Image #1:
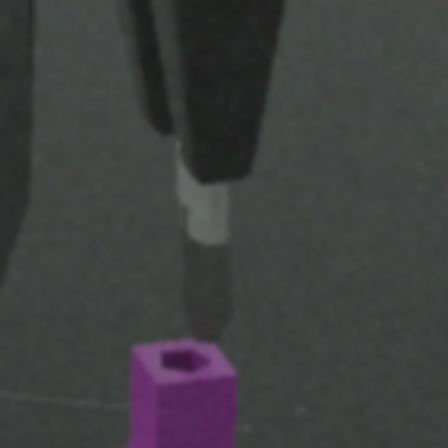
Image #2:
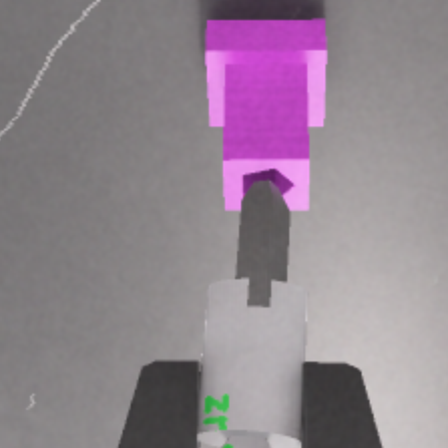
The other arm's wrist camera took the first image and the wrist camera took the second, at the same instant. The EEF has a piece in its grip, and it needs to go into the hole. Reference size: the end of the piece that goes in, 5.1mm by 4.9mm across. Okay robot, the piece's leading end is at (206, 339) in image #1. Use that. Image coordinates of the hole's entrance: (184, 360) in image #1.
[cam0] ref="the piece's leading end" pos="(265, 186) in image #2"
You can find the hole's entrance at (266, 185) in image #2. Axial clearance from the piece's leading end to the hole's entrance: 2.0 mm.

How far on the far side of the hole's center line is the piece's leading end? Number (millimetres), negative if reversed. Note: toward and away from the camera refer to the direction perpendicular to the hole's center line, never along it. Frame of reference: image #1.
1

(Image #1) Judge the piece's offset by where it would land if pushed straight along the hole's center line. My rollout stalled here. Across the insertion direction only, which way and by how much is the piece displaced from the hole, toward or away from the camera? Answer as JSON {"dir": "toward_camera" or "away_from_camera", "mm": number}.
{"dir": "away_from_camera", "mm": 1}

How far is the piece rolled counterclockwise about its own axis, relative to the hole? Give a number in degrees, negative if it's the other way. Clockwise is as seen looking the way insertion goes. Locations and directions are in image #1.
-1

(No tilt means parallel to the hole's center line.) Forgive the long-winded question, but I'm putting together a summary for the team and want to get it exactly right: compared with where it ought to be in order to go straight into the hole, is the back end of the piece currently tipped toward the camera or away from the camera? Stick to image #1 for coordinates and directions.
Away

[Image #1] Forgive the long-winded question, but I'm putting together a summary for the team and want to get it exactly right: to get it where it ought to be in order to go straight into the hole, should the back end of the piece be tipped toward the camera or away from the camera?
Toward

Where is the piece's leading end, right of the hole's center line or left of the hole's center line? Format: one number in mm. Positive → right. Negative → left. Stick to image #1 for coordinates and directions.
2

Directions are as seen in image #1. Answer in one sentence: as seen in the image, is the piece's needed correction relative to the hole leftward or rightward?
Its needed correction is leftward.

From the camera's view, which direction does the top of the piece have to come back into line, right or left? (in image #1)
Right

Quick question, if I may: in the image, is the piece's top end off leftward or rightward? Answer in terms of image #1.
It is off 3° leftward.
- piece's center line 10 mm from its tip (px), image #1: (204, 248)
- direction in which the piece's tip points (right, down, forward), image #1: [0.04, 0.96, 0.28]
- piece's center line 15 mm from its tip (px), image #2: (256, 316)
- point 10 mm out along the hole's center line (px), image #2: (266, 265)
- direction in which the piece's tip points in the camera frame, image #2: [0.08, -0.80, 0.59]
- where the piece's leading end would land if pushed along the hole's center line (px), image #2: (265, 171)
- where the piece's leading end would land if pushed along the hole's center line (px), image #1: (206, 357)

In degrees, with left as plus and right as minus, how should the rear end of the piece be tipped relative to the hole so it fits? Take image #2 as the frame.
-3°

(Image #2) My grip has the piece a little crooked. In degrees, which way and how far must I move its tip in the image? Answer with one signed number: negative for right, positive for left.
3°
